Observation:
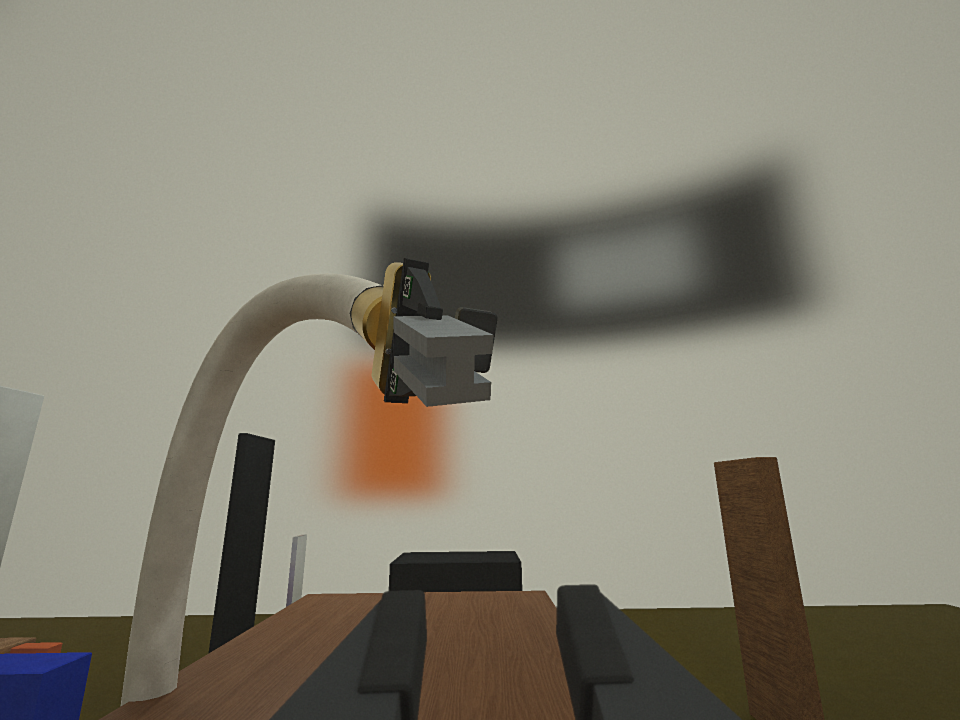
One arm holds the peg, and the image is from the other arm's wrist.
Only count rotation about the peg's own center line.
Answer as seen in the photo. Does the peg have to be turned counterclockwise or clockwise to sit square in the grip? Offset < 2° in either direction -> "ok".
clockwise
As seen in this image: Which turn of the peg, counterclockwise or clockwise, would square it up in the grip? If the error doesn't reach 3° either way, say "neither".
clockwise
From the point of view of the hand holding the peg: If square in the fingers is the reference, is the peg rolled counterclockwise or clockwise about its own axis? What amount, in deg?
clockwise, 9°
